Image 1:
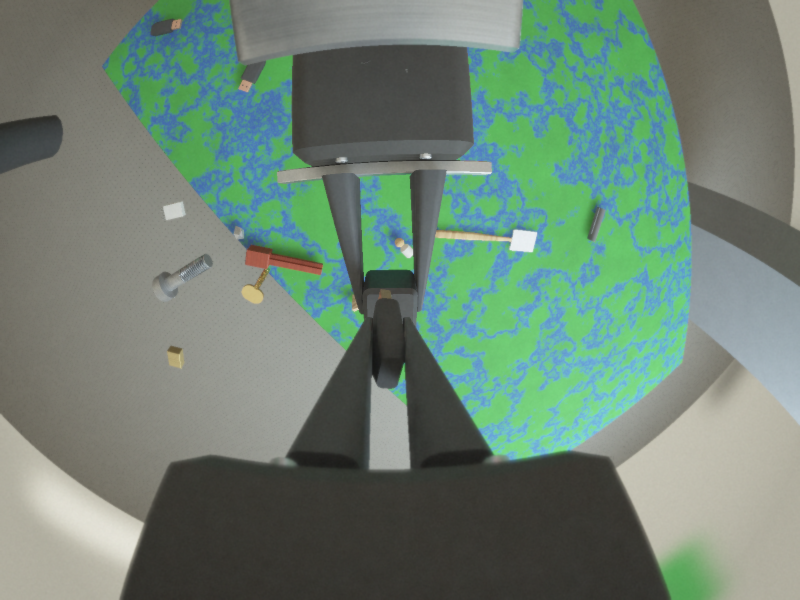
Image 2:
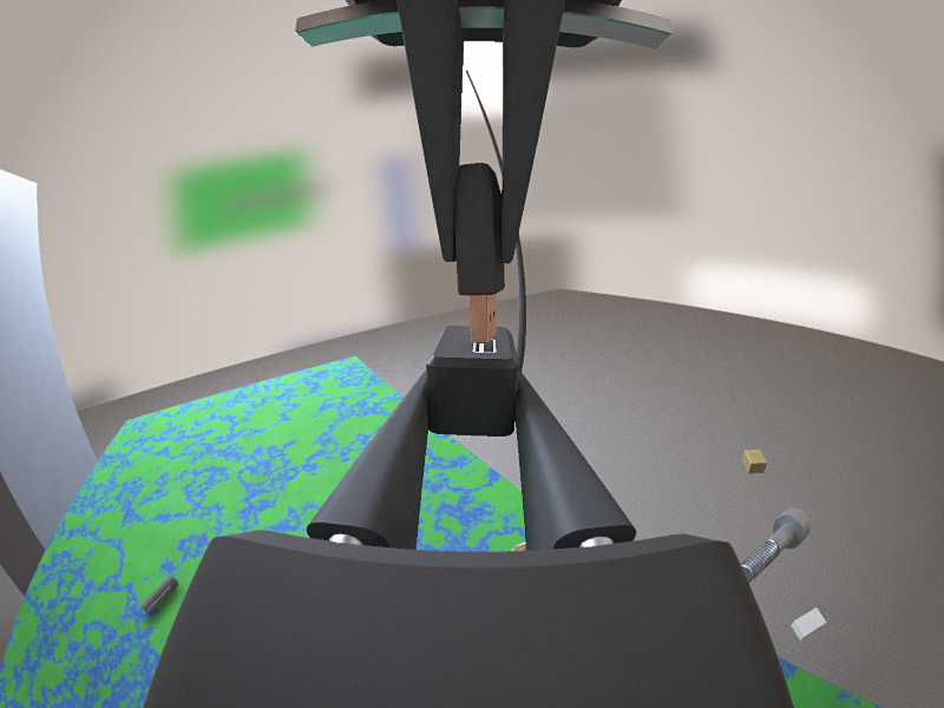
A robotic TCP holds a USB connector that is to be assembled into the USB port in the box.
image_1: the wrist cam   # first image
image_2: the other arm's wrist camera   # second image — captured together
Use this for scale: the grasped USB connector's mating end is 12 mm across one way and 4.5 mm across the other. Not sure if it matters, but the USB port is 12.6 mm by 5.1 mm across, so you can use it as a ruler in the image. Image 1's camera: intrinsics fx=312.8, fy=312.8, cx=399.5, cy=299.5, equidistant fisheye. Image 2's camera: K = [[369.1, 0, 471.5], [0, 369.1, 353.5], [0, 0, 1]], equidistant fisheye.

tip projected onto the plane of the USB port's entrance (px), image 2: (483,357)
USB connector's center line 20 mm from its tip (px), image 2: (481,260)
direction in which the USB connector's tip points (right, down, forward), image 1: [-0.09, -0.54, 0.84]
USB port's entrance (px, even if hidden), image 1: (383,316)
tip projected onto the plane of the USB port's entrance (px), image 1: (383,295)

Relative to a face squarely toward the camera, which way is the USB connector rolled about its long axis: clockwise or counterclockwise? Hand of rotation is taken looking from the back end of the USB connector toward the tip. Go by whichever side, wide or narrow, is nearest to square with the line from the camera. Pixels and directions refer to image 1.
clockwise
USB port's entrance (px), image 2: (484,345)
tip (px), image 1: (383,301)
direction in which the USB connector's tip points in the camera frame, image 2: [0.04, 0.97, 0.26]
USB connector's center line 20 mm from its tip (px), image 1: (385,329)
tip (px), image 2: (484,337)

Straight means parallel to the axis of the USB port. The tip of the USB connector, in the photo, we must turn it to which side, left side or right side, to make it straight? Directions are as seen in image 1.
right

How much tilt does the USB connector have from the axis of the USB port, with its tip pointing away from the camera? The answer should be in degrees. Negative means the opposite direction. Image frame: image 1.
-3

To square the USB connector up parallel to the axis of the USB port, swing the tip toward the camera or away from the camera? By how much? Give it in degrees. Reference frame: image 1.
3° away

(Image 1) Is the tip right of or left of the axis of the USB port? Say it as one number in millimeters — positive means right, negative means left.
-0.3

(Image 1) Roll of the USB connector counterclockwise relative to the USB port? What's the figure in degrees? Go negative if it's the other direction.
-11

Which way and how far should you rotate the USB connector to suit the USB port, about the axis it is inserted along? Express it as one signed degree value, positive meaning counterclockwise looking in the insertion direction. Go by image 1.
+11°
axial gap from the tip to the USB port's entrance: 5.6 mm
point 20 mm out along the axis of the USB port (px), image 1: (383,342)

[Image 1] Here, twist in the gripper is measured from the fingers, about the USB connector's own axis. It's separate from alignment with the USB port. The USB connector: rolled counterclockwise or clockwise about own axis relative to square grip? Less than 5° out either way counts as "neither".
clockwise

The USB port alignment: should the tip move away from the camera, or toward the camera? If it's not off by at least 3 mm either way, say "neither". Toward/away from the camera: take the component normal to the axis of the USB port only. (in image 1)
away

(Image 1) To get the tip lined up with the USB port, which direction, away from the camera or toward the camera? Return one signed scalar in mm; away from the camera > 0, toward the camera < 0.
11.2
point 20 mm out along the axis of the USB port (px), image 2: (486,277)
